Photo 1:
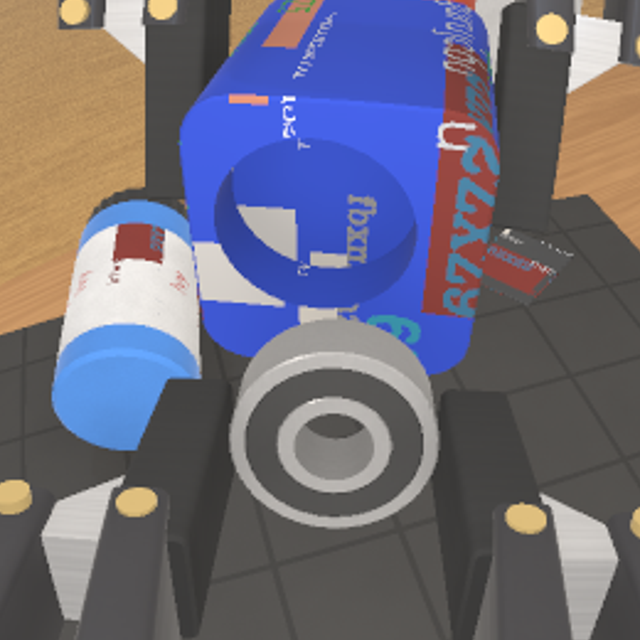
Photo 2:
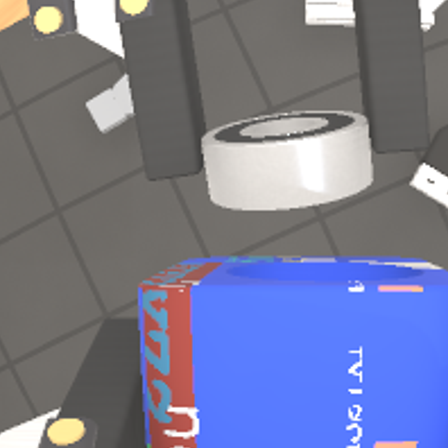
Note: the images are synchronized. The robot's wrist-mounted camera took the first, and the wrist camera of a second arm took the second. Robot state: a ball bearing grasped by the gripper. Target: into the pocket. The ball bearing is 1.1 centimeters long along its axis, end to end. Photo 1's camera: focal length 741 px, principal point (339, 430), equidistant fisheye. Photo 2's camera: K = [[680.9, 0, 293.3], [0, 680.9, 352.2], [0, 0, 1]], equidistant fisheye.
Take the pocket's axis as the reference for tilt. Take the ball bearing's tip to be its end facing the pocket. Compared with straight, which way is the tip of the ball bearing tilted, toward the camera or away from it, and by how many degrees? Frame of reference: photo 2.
Away from the camera, 17°

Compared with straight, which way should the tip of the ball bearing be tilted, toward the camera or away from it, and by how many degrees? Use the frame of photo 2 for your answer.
Toward the camera, 17°

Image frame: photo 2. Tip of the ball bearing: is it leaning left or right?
Right.

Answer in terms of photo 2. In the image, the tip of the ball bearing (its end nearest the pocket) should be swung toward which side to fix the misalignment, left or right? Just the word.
left

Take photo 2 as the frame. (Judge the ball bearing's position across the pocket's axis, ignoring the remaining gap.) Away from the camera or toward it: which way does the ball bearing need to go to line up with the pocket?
toward

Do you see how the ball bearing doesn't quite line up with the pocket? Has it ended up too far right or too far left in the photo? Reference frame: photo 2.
It's ended up too far left.

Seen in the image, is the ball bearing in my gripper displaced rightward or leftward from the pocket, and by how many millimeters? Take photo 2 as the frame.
Leftward, 5.6 mm
